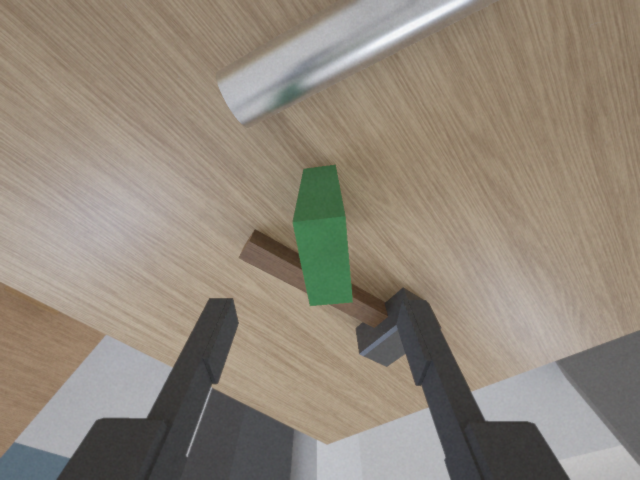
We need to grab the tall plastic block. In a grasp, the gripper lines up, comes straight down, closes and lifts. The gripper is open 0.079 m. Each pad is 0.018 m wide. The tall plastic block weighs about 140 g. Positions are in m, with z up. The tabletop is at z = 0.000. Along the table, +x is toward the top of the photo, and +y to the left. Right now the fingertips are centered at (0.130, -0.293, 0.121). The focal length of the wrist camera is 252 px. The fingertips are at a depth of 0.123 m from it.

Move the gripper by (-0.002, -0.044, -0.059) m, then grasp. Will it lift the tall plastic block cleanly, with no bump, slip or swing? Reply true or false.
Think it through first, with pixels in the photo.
Open fingertips: (324, 247) and (439, 248)
Their height above the table: 0.062 m
Way in: a finger hits the tall plastic block at (322, 289).
Answer: false
